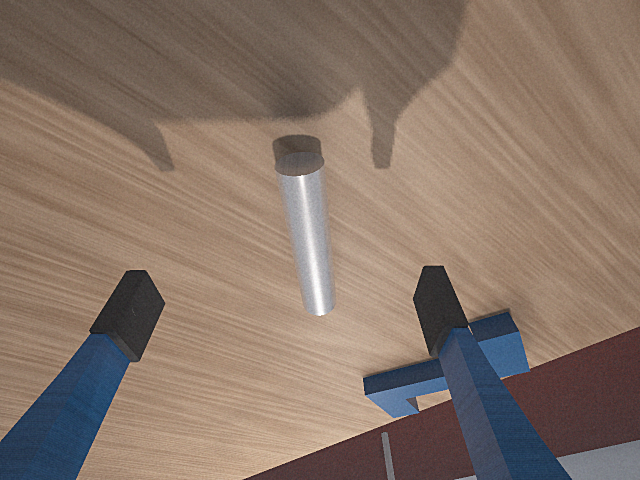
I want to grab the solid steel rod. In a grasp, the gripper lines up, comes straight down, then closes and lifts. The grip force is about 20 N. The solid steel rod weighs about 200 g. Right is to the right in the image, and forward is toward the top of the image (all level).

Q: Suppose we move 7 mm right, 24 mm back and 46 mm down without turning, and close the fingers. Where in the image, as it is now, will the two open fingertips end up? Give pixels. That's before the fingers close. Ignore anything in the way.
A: (227, 244) and (397, 241)

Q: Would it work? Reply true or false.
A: true

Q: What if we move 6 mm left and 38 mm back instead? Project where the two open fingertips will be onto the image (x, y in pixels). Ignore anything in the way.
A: (175, 348) and (380, 344)

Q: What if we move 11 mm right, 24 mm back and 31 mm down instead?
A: (228, 267) and (412, 264)

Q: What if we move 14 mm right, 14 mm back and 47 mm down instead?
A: (237, 227) and (413, 224)

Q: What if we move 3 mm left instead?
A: (147, 287) and (407, 283)

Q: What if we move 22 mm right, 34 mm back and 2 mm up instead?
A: (243, 347) and (454, 344)

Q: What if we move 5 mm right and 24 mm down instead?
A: (196, 237) and (415, 234)

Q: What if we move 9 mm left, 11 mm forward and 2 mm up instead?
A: (111, 267) and (396, 263)
